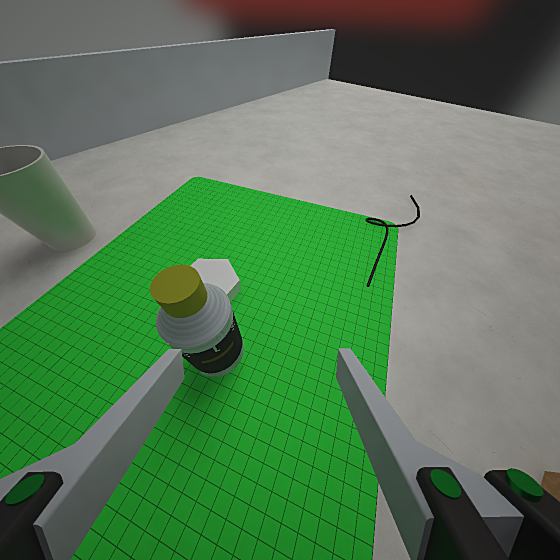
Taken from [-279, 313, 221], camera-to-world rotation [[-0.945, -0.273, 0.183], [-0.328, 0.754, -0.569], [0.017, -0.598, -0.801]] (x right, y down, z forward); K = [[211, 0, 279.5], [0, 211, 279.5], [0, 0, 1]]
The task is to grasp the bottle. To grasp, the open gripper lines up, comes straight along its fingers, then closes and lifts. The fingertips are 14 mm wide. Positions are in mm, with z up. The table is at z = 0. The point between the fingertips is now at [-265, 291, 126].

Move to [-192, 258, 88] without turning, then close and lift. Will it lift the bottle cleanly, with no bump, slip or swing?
Yes
